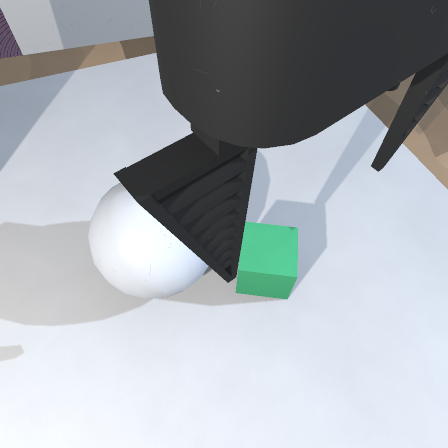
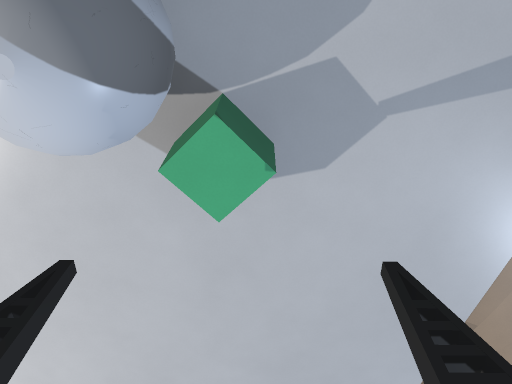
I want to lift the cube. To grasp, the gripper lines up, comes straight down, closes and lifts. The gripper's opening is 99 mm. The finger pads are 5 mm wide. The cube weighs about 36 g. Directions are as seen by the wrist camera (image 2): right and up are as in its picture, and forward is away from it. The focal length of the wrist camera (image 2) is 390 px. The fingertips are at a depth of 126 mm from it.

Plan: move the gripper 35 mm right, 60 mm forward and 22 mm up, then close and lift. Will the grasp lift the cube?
No
